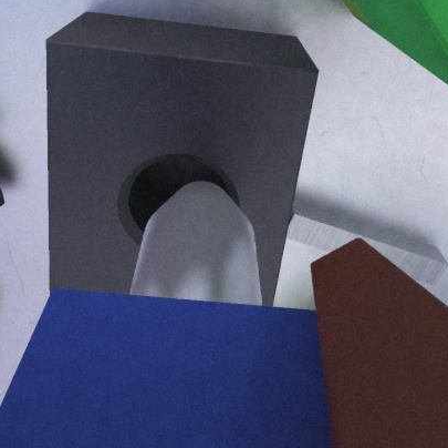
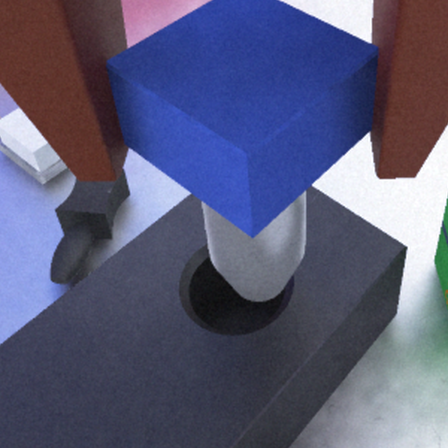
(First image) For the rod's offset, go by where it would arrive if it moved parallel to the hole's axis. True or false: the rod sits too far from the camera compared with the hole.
False
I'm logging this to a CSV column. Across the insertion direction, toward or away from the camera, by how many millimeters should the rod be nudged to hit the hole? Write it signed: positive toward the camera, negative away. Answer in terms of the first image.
-2.8
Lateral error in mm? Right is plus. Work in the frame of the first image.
4.6 mm
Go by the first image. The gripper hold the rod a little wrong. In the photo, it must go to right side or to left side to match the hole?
Left side
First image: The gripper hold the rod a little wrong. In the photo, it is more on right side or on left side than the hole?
Right side
